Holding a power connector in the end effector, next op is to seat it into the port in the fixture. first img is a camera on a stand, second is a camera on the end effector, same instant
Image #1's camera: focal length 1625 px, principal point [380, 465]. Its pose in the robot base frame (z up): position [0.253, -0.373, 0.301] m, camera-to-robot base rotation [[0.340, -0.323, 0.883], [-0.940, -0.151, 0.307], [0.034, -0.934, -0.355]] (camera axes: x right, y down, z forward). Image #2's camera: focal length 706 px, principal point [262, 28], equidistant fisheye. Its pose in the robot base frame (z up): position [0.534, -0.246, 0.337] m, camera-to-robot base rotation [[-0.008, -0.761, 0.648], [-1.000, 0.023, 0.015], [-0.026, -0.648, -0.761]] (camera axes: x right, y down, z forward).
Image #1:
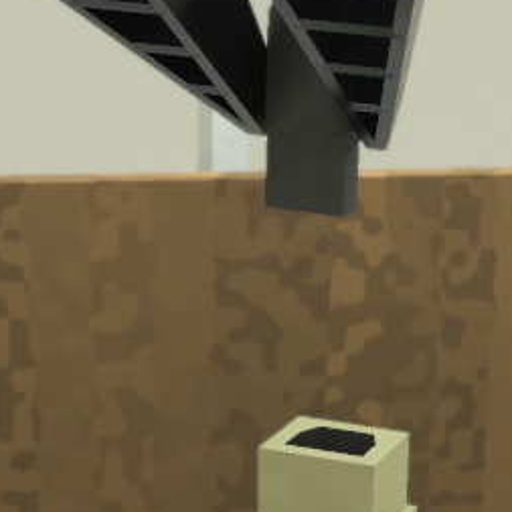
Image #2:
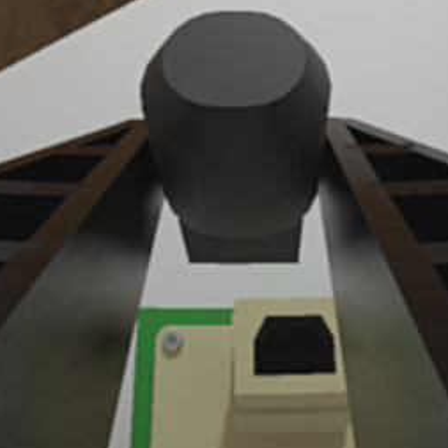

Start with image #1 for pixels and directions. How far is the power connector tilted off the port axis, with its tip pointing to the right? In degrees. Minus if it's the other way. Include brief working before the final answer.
Tip at [315, 205]
20 mm back along its center line: [319, 114]
If it were straight, that would be at [317, 114]
The difference has a component of 1.9 px to the right
At about 4.61 px/mm, that's 1.9 / 4.61 = 0.4 mm
Its top leans asin(0.4 / 20) = 1° that way, so its tip points to the left
Final answer: -1
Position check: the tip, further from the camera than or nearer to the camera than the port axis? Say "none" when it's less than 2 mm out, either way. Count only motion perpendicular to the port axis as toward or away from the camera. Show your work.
Image #1: tip at [315, 205], port at [335, 440]
Image #2: tip at [243, 226], port at [294, 344]
Let g be the gap along the axis, d the offset away from image #1's camera, and s the offset to the right in image #1
s ≈ -5.6 mm
In image #1 it looks 51.5 mm out along the axis: 0.94 g + 0.34 d = 51.5
In image #2 it looks 19.9 mm out along the axis: 0.25 g + 0.87 d + 0.43 s = 19.9
Solving: g = 50.8 mm, d = 11.0 mm
Final answer: further
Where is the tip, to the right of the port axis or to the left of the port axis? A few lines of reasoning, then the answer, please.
Tip at [315, 205], port at [335, 440]
Gap along the axis ≈ 50.9 mm
Pushed straight in, it lands at [311, 423]
Its miss has a component of 24.4 px to the left
Scale that way ≈ 4.36 px/mm
Offset = 24.4 / 4.36 = 5.6 mm
Final answer: left
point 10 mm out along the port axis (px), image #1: [336, 398]
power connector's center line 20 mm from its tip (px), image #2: [240, 170]
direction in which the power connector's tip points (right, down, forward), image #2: [0.00, 0.65, 0.76]
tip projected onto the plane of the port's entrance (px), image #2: [254, 313]
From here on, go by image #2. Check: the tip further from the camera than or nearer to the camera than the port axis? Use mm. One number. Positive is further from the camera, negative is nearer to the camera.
8.1
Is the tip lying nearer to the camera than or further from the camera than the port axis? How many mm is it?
8.1 mm further
